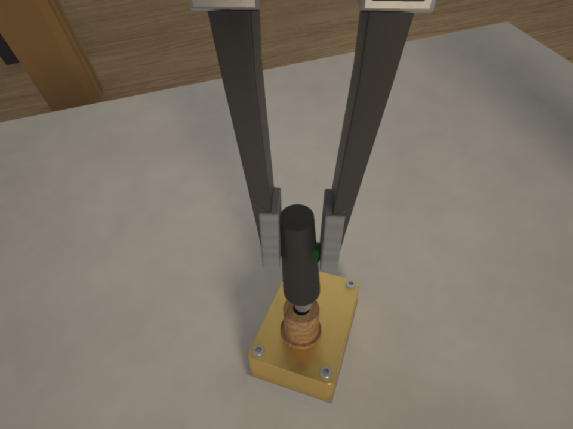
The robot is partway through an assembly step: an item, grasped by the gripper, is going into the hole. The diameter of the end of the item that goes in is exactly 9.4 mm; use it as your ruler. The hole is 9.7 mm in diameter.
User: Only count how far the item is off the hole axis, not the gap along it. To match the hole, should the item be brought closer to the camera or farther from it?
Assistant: Closer
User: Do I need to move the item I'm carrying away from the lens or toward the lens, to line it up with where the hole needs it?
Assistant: I need to move it toward the lens.
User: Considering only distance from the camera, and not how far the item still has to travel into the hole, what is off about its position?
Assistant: It is too far from the camera
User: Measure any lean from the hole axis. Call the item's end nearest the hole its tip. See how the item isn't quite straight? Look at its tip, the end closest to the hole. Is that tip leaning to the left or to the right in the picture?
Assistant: Right
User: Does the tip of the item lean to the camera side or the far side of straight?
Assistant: It leans to the far side, by 11.9°.
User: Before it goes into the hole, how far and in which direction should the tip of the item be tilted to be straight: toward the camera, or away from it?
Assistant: 11.9° toward the camera
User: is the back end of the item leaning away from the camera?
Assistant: no
